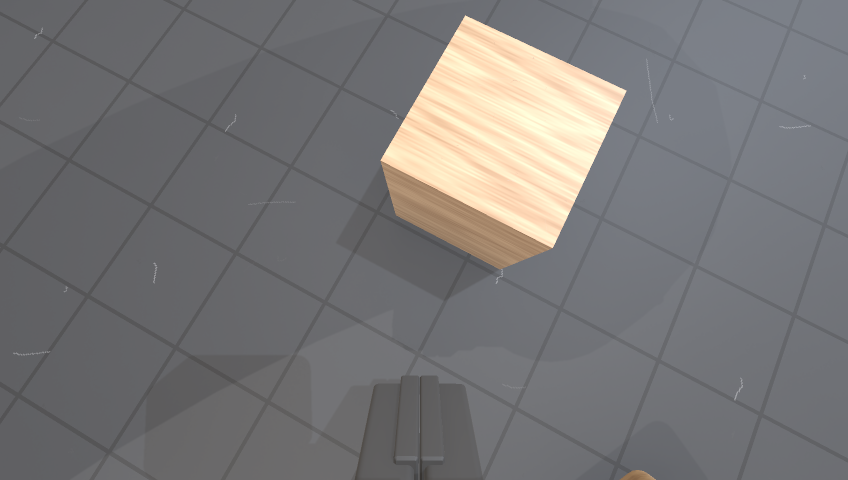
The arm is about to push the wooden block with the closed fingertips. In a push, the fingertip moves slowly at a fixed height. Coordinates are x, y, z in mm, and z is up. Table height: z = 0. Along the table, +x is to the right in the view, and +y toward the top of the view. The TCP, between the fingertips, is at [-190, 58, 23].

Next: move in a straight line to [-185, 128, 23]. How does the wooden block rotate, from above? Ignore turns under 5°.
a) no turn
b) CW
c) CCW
b

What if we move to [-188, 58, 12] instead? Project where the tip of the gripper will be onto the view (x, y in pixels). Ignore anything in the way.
[424, 387]

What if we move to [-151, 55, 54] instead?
[627, 457]
